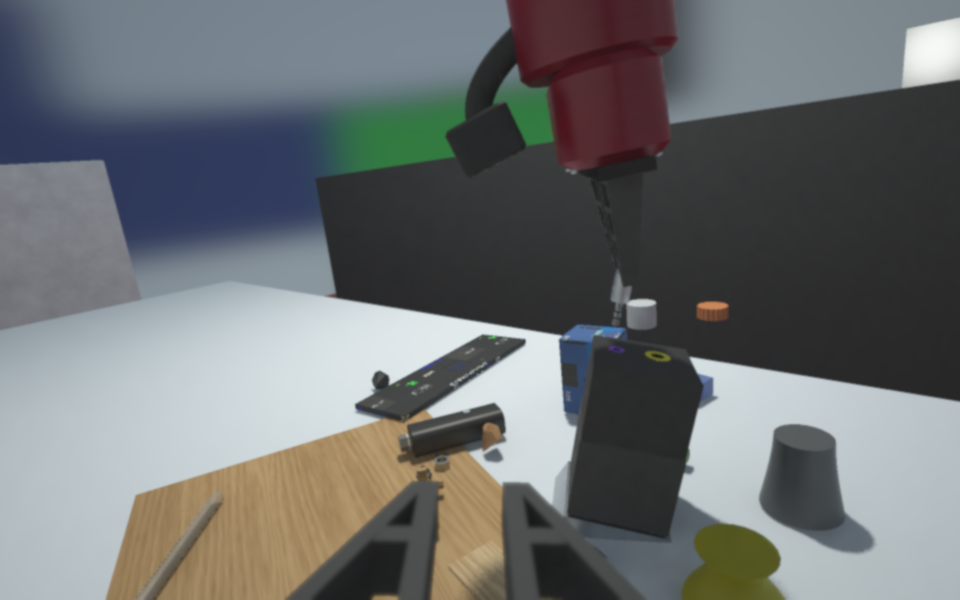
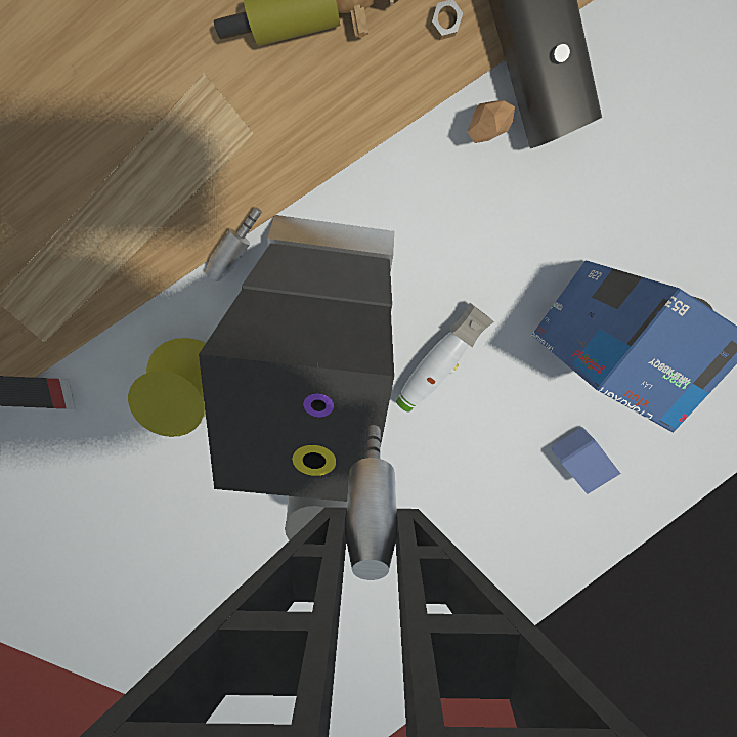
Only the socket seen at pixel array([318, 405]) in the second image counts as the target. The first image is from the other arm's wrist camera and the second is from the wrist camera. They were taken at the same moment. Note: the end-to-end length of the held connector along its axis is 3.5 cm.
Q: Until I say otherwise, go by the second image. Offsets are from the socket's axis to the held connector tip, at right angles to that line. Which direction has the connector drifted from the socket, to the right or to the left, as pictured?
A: It has drifted to the right.
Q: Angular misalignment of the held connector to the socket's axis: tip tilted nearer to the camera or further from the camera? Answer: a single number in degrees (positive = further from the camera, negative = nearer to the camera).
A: 0.0
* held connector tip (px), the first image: (615, 325)
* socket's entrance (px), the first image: (616, 349)
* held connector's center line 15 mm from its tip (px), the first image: (620, 299)
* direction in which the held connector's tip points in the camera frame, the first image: [-0.10, 0.95, 0.28]
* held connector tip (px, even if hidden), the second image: (372, 428)
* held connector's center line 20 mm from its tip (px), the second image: (371, 496)
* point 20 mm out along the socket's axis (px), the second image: (307, 463)
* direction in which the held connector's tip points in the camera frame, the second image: [0.01, -0.55, 0.84]
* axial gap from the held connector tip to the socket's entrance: 8 mm
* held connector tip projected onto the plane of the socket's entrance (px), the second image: (373, 406)
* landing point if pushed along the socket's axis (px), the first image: (612, 339)
